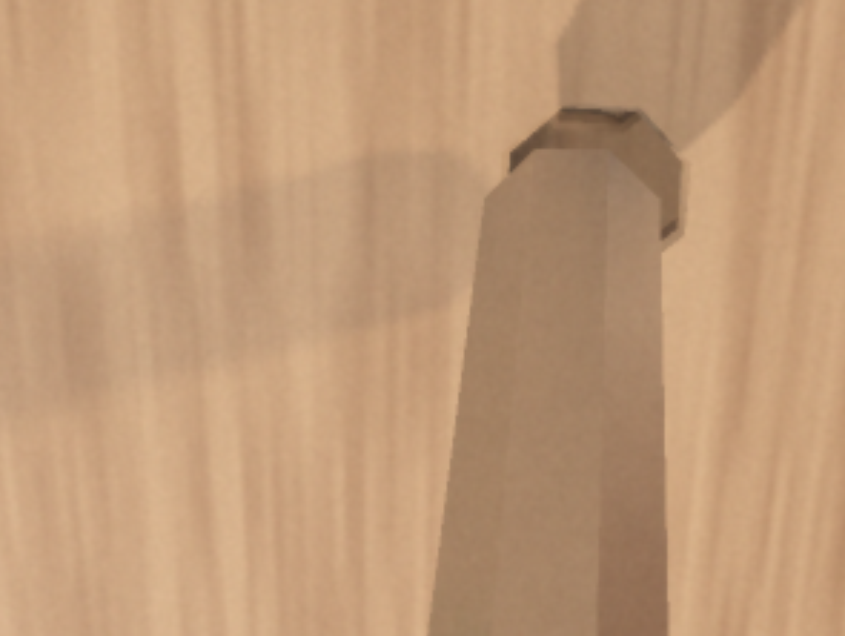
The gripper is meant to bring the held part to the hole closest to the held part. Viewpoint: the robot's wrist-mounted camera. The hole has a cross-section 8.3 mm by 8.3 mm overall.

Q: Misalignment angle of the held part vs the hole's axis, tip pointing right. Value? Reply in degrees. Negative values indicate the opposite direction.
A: 0.8
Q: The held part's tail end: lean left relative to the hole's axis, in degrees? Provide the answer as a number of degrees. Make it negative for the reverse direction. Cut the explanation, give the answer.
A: 0.8
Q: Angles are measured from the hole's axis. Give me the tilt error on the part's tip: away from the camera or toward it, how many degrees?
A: Away from the camera, 1.8°
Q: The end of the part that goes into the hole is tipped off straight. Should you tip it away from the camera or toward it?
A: toward
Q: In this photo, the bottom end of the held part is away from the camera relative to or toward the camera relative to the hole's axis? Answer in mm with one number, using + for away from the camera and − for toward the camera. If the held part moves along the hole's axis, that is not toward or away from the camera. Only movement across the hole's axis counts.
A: -0.4
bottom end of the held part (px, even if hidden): (572, 228)
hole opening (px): (594, 194)
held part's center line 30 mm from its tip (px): (553, 586)
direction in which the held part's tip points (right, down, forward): [0.01, -0.60, 0.80]
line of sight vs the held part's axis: 24.7°
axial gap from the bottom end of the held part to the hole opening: 4.4 mm
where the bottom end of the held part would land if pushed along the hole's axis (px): (573, 186)
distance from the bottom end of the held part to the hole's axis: 1.1 mm
